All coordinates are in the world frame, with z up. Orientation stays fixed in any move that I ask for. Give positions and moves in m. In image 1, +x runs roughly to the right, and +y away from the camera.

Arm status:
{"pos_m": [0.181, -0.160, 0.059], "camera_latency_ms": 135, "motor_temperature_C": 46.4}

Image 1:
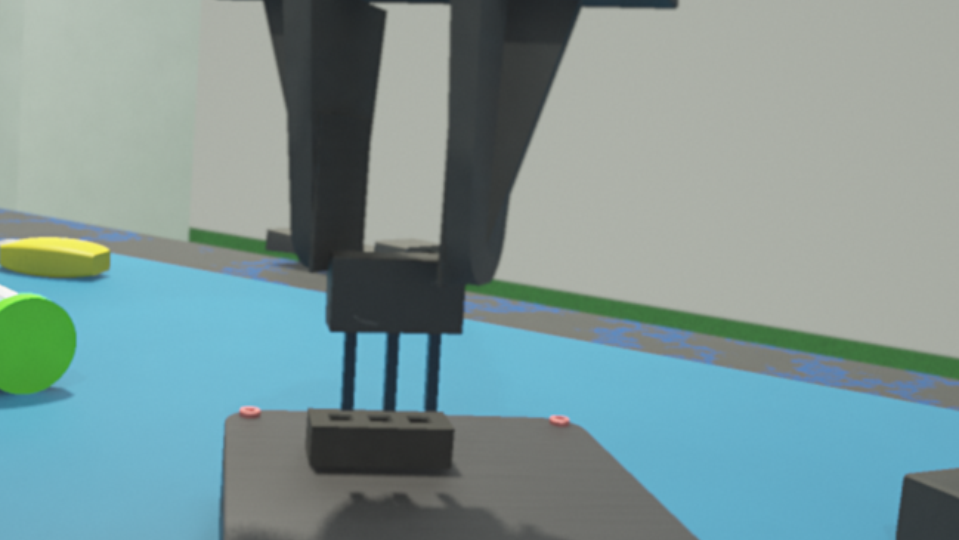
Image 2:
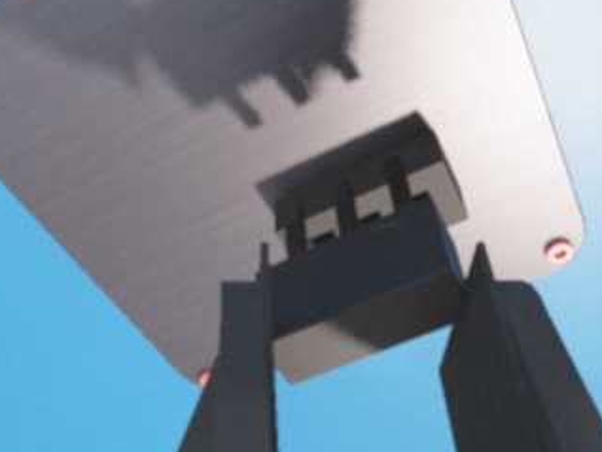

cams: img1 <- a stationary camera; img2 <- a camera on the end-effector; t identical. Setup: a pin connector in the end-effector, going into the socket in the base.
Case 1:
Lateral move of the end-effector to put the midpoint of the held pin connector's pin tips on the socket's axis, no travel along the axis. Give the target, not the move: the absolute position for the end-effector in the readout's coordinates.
[0.178, -0.147, 0.059]
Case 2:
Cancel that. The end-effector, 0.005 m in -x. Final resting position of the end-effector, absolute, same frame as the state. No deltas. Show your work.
Now at [0.181, -0.160, 0.059]
Move by [-0.005, 0.000, 0.000]
x: 0.181 - 0.005 = 0.176
y: -0.160 + 0.000 = -0.160
z: 0.059 + 0.000 = 0.059
=> [0.176, -0.160, 0.059]
